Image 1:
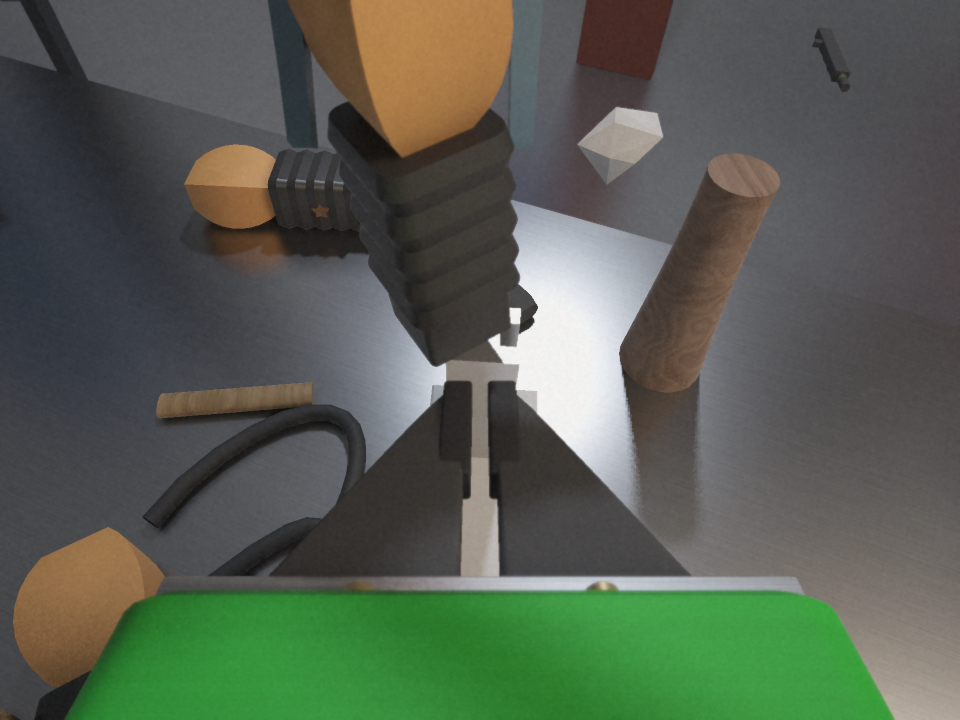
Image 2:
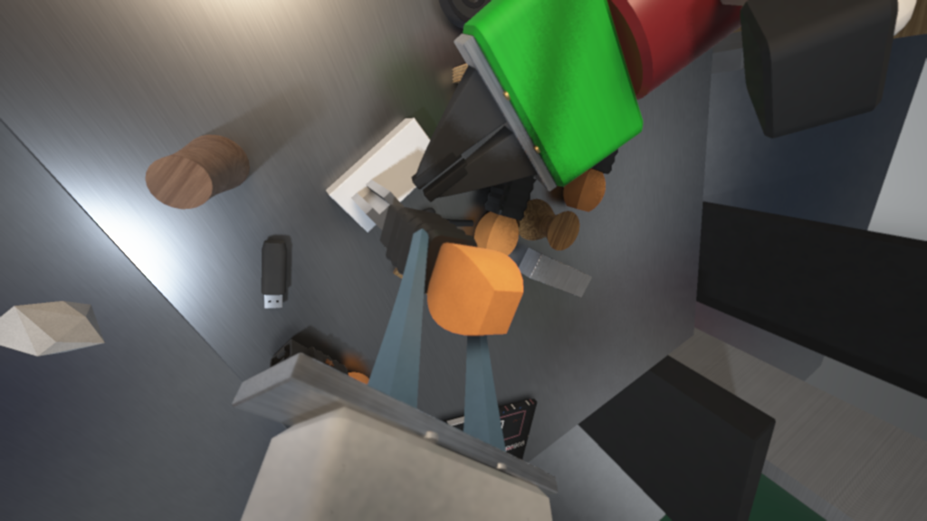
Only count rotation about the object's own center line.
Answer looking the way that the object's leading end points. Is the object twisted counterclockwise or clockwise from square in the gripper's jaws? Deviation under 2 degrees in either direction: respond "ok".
Counterclockwise
